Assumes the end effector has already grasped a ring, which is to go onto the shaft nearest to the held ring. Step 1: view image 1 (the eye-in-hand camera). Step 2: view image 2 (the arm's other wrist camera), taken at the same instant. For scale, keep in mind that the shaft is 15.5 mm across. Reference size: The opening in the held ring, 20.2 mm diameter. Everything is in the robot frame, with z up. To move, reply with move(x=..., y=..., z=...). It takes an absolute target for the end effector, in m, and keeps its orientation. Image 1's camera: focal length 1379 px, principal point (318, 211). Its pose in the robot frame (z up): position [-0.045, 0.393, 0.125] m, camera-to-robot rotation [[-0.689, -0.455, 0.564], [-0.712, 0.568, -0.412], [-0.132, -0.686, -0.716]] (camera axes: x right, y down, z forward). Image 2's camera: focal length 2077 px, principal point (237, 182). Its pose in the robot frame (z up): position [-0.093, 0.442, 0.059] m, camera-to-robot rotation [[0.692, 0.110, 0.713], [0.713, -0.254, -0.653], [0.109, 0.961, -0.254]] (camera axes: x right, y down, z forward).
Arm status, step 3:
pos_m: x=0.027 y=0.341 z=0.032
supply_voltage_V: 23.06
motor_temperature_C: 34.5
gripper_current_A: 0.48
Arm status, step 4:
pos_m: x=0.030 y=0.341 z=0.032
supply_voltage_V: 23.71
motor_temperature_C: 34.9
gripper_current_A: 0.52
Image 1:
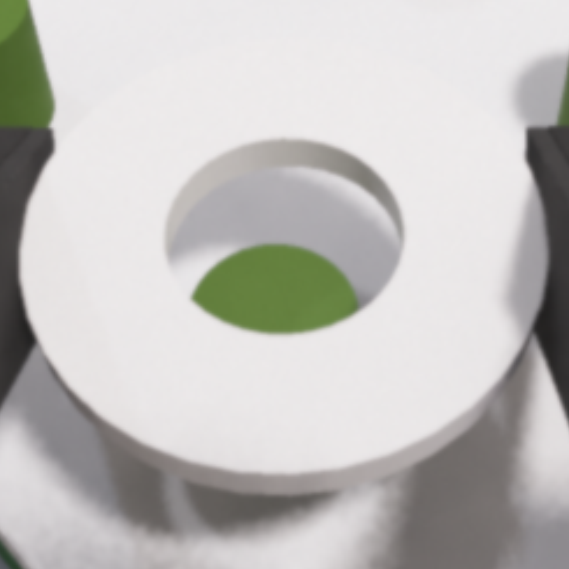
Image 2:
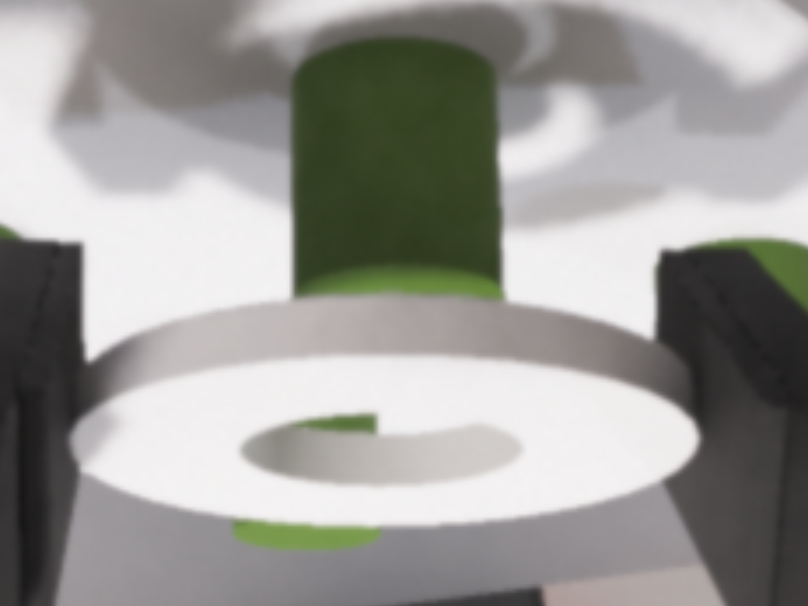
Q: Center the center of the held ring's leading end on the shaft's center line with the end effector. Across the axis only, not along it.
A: move(x=0.030, y=0.343, z=0.032)
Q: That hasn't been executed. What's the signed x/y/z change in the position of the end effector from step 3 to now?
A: x=0.003 y=0.000 z=0.000
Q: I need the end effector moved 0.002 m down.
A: move(x=0.030, y=0.341, z=0.030)
